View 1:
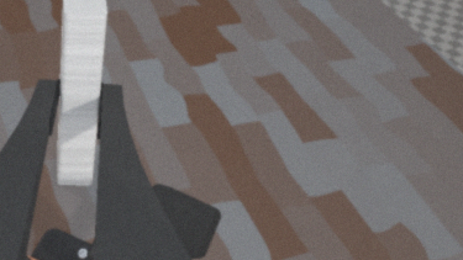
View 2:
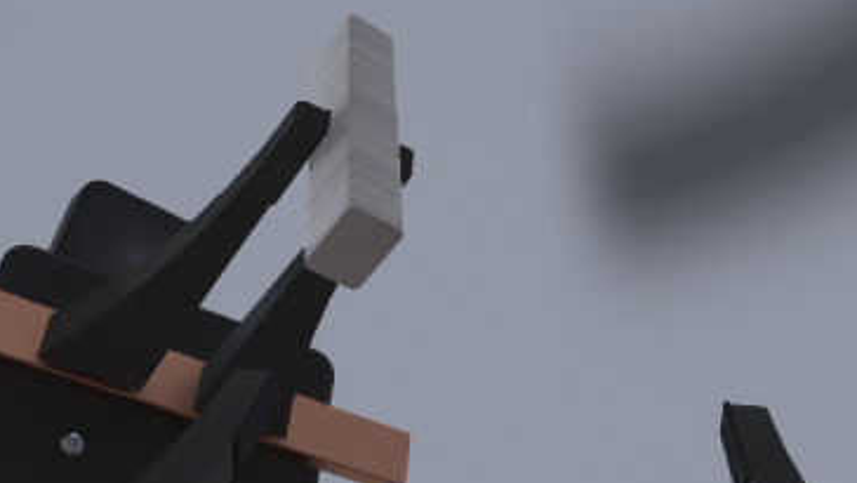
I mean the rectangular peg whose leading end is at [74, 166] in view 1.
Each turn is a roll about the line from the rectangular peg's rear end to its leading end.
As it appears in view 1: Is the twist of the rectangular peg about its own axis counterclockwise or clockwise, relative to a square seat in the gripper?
Counterclockwise
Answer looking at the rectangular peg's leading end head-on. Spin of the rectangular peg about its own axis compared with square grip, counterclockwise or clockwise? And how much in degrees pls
Clockwise, 6°
